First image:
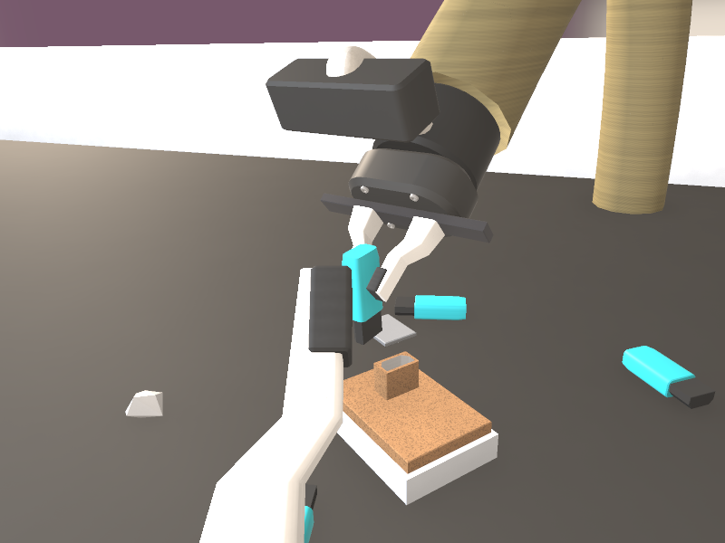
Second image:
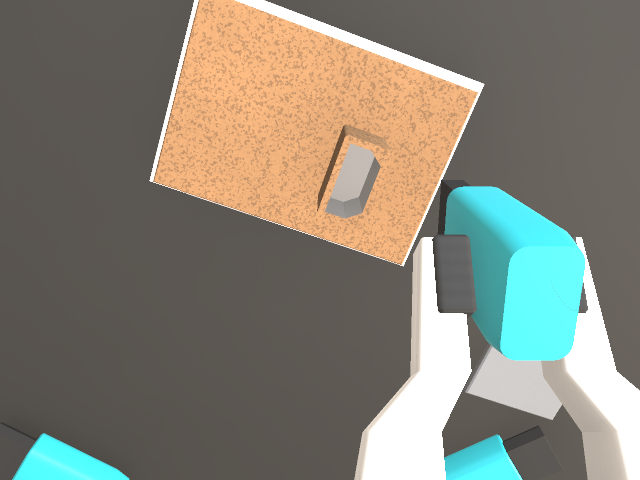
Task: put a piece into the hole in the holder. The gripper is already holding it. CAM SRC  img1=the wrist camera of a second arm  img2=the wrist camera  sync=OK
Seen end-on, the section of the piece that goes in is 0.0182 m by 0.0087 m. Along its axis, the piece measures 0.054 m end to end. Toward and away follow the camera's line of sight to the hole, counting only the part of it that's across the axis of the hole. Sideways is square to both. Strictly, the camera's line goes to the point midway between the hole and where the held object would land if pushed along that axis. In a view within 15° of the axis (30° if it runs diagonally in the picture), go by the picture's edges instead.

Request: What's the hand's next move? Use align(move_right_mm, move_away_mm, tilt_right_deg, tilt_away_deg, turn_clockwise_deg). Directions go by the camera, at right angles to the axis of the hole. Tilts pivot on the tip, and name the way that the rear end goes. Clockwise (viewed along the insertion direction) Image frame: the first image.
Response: align(16.1, -20.3, 3, 2, 19)
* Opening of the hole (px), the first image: (396, 362)
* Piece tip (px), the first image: (367, 335)
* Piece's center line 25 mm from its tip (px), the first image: (363, 298)
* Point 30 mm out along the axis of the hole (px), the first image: (395, 313)
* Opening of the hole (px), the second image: (354, 184)
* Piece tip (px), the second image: (456, 215)
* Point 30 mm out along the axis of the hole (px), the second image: (361, 222)
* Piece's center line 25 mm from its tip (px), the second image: (485, 246)
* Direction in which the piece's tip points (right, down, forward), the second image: [0.00, -0.29, 0.96]
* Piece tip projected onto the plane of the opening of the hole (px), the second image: (451, 209)
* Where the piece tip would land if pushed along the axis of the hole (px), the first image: (367, 344)

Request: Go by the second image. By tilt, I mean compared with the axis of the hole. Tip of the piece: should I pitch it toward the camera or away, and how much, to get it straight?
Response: Toward, 2.8°
